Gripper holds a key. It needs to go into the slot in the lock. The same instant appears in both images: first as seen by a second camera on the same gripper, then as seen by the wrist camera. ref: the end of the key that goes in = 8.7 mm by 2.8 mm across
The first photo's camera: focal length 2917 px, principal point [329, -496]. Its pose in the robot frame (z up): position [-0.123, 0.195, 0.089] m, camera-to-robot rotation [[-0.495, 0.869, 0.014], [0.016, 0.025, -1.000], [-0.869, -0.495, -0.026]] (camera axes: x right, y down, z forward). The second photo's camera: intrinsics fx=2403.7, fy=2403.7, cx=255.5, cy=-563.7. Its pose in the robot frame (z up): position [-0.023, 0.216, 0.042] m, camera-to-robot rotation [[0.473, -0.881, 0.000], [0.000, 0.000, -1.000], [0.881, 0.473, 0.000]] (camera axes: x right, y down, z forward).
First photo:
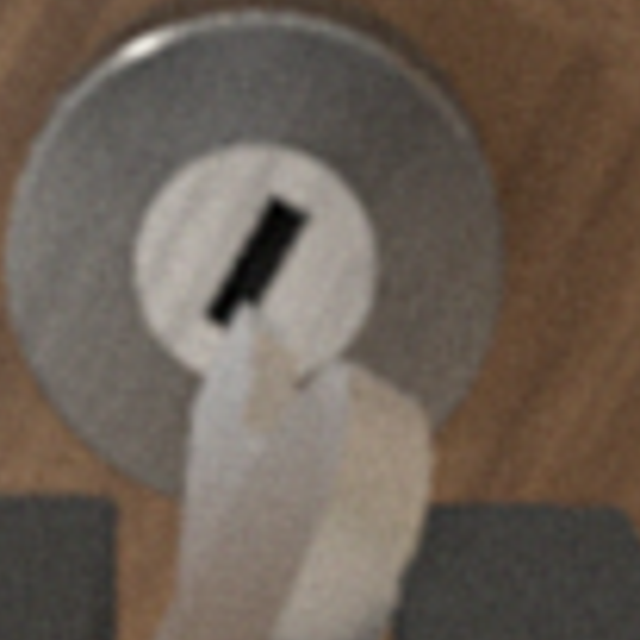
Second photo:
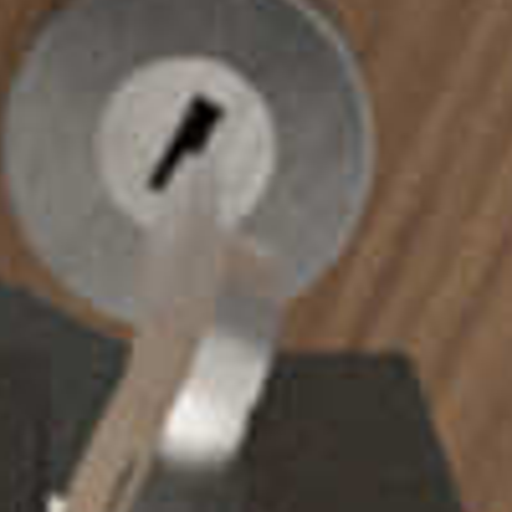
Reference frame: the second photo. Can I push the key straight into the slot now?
Yes. It's lined up and straight, so guide it straight in.
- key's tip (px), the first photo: [254, 335]
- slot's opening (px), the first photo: [256, 266]
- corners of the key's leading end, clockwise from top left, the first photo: [244, 302], [287, 327], [264, 367], [221, 343]
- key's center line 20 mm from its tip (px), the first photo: [250, 457]
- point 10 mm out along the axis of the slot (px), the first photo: [254, 315]
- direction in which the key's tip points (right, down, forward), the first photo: [-0.02, -0.02, 1.00]
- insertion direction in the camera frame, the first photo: [-0.02, -0.02, 1.00]
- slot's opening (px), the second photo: [186, 147]
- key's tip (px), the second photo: [180, 199]
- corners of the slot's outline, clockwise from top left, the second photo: [195, 91], [227, 108], [176, 203], [144, 186]
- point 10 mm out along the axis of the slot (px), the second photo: [182, 184]
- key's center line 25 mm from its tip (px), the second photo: [168, 319]
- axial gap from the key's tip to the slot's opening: 14 mm
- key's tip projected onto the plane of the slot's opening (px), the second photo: [185, 146]
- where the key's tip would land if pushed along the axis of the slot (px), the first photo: [256, 266]
